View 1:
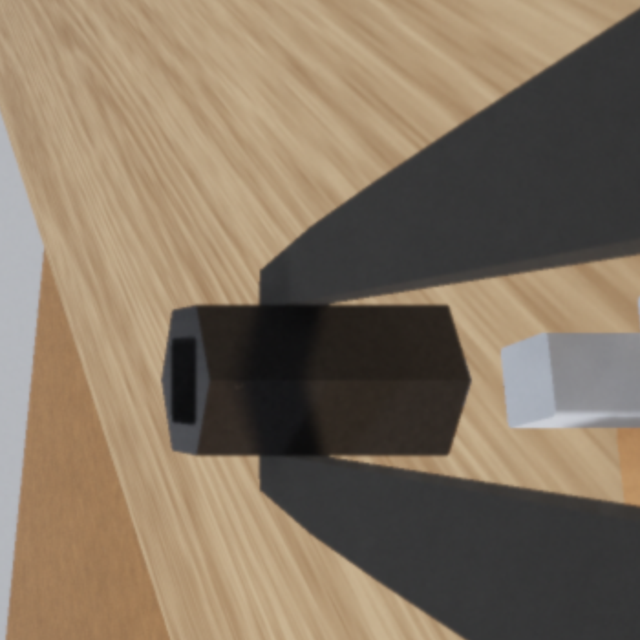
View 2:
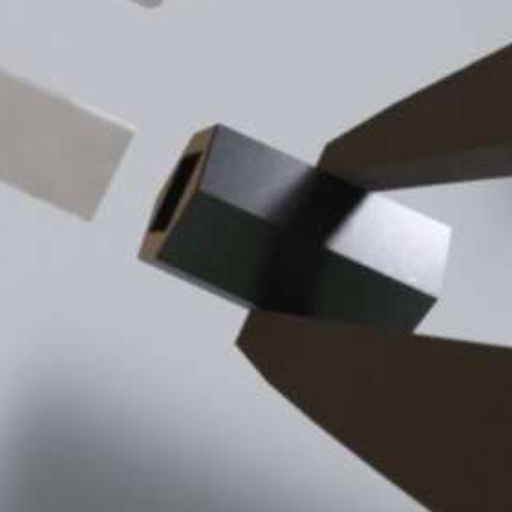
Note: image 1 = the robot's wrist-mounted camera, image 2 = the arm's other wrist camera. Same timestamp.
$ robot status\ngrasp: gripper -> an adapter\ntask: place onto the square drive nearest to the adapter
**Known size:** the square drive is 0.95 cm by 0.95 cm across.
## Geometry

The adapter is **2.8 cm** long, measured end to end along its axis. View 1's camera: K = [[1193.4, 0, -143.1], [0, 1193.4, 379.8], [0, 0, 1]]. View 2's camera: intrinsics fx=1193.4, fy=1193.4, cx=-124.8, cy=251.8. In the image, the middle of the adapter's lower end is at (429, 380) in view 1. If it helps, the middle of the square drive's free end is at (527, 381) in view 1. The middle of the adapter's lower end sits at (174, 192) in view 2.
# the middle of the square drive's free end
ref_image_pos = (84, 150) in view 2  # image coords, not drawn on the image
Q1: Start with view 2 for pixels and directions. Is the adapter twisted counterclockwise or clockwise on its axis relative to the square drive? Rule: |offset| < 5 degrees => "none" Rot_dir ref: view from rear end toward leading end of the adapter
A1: Clockwise
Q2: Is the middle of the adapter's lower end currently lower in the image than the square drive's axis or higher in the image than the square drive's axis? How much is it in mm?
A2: Lower, 0.1 mm
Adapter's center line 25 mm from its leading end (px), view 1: (209, 380)
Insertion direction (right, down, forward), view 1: [1.00, 0.00, 0.01]
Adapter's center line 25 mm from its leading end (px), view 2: (376, 284)
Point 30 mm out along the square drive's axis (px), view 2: (326, 261)
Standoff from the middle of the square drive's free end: 11.2 mm
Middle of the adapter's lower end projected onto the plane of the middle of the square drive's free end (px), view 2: (84, 151)
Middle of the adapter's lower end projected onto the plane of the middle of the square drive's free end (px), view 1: (527, 380)
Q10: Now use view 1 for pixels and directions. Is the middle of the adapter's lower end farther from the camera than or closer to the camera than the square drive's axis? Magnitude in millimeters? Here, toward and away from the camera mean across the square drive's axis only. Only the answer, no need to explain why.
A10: Closer, 0.1 mm
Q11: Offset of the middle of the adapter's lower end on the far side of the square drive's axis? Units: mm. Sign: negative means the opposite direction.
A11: -0.1
